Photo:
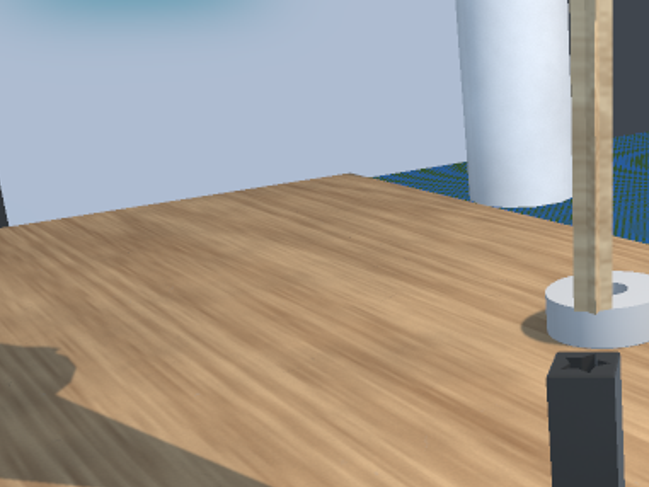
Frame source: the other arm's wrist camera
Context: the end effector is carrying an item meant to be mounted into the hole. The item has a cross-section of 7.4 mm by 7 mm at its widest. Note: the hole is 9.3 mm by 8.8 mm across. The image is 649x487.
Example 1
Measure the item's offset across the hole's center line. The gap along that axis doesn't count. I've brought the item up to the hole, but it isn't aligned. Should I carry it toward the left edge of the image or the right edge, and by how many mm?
The left edge, 1.9 mm
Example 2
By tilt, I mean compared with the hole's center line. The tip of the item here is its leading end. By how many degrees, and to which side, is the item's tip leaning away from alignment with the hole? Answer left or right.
2 degrees, left
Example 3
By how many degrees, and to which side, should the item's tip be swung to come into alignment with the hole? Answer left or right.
2 degrees, right
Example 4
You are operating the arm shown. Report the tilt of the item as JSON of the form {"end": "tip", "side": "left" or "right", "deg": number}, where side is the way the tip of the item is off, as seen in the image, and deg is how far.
{"end": "tip", "side": "left", "deg": 2}
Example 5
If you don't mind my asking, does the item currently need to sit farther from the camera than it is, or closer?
closer
